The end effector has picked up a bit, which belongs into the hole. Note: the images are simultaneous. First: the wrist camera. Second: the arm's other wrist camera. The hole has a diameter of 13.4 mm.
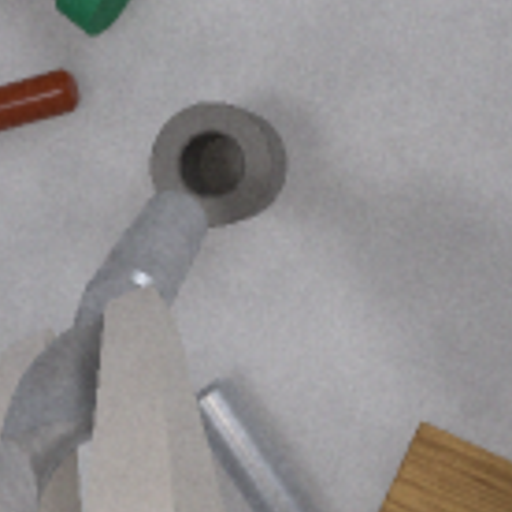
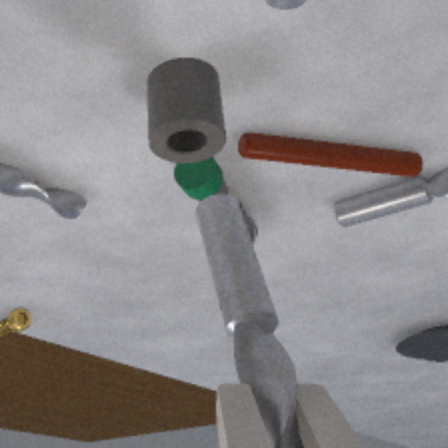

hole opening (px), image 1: [210, 164]
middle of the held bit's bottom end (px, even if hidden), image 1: [174, 222]
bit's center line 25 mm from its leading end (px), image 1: [145, 270]
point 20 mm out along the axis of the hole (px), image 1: [191, 164]
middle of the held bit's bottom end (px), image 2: [216, 206]
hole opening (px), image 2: [187, 142]
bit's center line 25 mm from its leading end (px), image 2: [236, 275]
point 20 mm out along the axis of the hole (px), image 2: [191, 194]
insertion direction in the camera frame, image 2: [0.00, -0.83, 0.56]
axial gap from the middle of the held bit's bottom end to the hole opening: 29.5 mm
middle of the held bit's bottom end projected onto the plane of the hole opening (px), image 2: [207, 126]
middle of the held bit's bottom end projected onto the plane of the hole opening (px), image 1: [203, 216]
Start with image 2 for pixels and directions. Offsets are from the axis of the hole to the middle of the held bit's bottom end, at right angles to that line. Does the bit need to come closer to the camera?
No.
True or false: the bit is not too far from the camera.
True
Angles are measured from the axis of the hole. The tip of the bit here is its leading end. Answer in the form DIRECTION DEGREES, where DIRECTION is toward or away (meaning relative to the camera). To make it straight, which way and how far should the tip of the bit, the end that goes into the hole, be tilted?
toward 14
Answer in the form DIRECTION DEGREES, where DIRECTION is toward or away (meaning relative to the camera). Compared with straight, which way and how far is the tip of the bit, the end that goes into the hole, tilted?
away 14
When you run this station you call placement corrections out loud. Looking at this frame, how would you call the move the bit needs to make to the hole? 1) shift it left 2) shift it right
1
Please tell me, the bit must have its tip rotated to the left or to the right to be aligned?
To the right.
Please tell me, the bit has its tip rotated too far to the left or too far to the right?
Too far to the left.
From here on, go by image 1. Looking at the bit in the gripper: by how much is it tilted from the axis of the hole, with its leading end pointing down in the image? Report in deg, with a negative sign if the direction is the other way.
-16
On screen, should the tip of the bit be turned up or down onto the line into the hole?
down
